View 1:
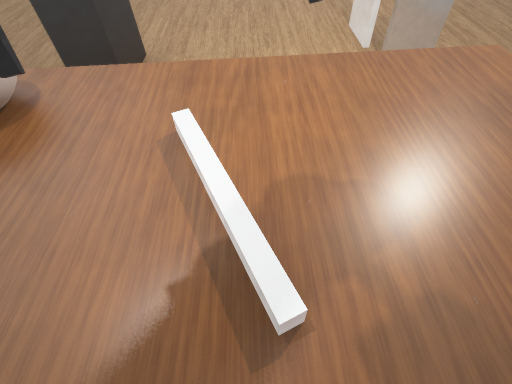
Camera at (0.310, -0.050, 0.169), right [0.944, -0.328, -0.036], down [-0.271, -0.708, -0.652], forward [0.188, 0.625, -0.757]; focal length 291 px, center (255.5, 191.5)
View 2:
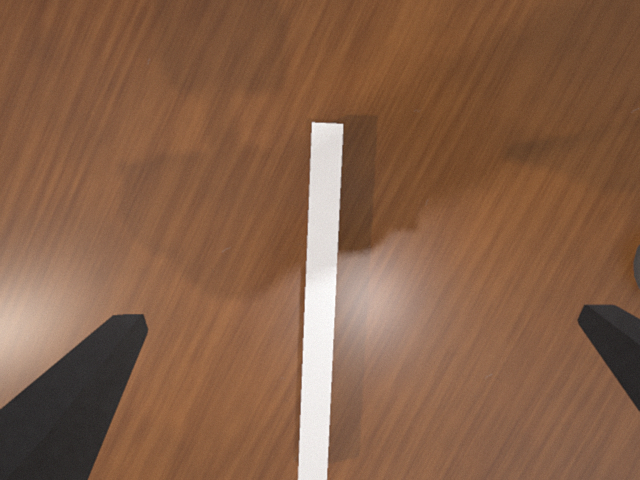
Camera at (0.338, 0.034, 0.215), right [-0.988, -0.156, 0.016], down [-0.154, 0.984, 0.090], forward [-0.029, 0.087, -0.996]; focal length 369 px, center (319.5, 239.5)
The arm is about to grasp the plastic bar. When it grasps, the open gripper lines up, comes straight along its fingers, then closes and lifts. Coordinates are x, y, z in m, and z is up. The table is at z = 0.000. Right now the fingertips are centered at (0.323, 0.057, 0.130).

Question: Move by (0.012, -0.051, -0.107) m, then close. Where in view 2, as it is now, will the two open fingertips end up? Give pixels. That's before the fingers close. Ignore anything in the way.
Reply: (229, 156) and (429, 153)

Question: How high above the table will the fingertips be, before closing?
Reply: 0.023 m

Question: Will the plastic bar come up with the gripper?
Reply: No

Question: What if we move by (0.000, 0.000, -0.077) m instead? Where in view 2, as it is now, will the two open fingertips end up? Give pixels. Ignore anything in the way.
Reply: (225, 267) and (455, 262)

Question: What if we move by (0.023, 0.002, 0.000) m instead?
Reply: (47, 314) and (485, 305)
